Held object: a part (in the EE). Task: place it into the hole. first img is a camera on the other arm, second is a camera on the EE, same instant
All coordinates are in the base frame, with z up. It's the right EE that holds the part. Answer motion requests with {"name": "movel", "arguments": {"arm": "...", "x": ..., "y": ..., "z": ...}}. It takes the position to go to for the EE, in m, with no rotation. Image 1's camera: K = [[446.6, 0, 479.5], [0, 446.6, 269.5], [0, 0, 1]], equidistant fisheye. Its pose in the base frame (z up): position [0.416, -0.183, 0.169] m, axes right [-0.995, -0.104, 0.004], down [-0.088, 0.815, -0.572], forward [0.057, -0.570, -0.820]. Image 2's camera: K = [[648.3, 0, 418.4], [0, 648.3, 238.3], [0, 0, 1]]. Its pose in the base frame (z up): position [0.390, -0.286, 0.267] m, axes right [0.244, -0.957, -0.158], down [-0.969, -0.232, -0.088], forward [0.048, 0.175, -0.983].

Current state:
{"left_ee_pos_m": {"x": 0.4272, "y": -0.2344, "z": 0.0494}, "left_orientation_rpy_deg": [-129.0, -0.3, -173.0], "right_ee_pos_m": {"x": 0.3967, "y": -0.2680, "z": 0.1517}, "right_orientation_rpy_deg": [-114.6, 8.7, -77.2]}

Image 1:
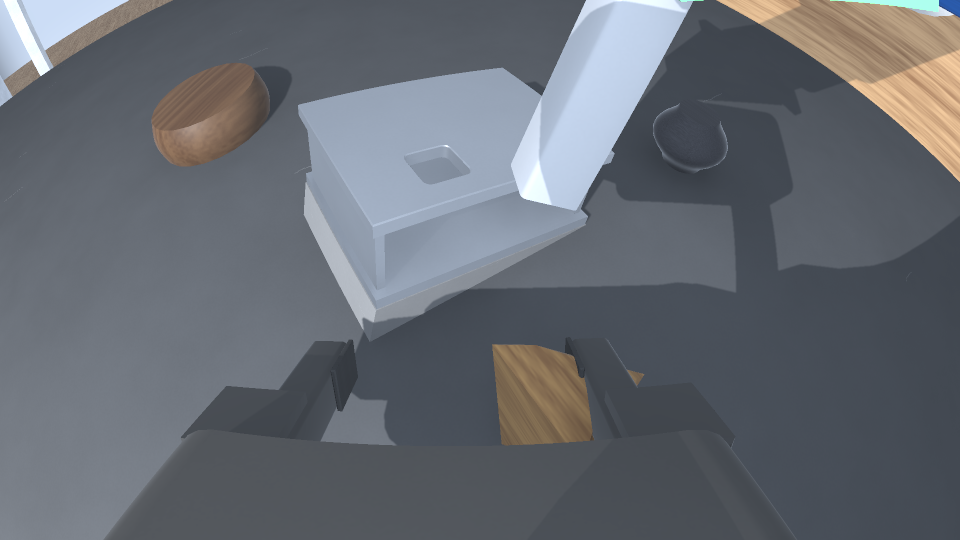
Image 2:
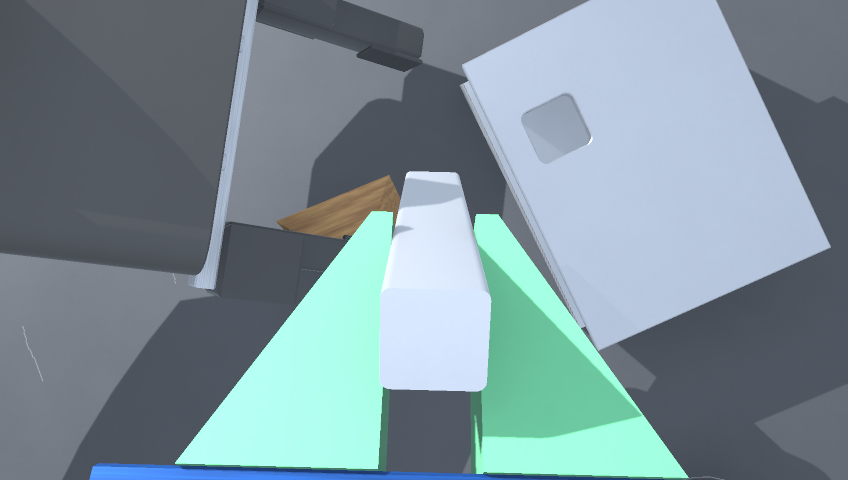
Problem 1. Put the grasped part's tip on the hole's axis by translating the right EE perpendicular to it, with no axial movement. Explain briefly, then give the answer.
Now at {"x": 0.3967, "y": -0.2680, "z": 0.1517}
Move by {"x": 0.0274, "y": -0.0293, "z": 0.0005}
x: 0.3967 + 0.0274 = 0.4241
y: -0.2680 - 0.0293 = -0.2973
z: 0.1517 + 0.0005 = 0.1522
Answer: {"name": "movel", "arguments": {"arm": "right", "x": 0.4241, "y": -0.2973, "z": 0.1522}}

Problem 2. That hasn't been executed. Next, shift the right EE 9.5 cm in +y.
{"name": "movel", "arguments": {"arm": "right", "x": 0.3967, "y": -0.1730, "z": 0.1517}}
